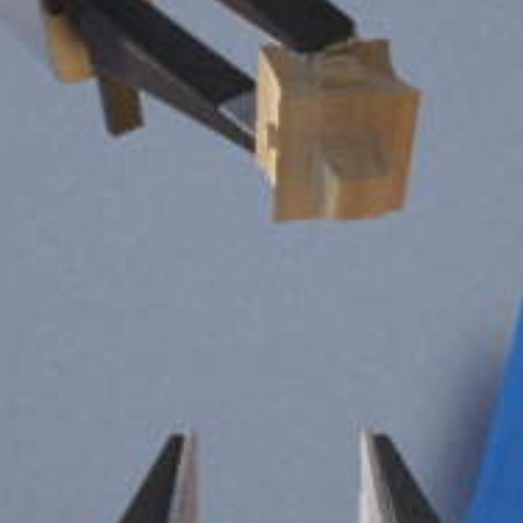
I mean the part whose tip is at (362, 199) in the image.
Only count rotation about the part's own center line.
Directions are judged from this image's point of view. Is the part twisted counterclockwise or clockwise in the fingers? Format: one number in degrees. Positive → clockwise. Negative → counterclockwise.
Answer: +5
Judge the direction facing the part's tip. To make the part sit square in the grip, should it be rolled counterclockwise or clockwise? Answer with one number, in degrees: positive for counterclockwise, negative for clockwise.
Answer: +5
